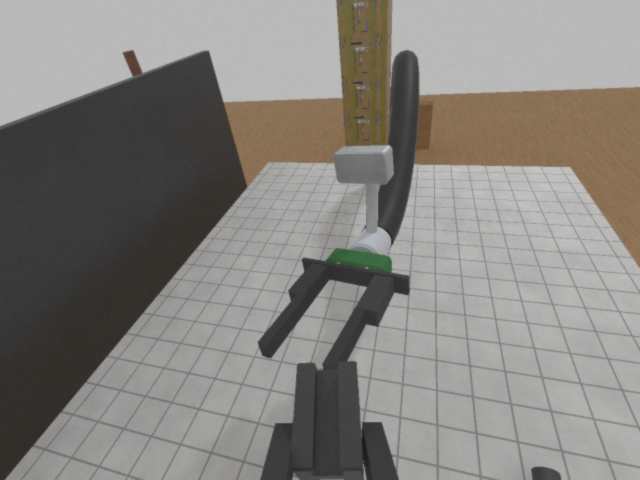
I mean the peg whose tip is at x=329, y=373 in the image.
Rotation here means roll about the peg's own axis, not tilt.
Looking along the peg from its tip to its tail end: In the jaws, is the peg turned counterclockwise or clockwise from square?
clockwise
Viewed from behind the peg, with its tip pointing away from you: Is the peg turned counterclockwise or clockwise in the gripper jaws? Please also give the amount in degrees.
counterclockwise, 5°
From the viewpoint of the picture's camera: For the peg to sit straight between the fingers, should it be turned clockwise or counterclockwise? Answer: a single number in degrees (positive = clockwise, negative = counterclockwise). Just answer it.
5
